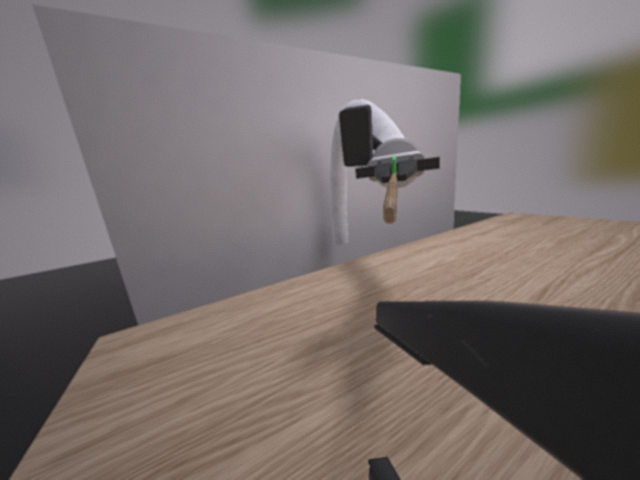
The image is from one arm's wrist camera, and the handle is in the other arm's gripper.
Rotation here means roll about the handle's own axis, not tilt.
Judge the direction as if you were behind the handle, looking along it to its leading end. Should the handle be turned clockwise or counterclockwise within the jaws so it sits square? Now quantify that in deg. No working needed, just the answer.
2 degrees clockwise

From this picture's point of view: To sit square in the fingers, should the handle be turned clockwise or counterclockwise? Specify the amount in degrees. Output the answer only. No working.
2 degrees counterclockwise

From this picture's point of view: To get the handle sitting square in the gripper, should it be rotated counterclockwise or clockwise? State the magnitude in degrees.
2 degrees counterclockwise
